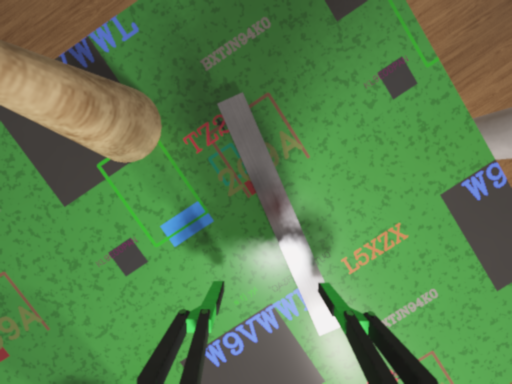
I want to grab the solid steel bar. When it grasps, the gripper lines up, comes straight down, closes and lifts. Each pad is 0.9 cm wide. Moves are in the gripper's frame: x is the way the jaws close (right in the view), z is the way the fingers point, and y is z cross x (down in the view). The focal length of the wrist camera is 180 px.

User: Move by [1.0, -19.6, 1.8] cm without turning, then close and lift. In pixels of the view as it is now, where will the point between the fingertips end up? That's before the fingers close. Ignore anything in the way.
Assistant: [285, 77]

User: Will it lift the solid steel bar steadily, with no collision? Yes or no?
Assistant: No
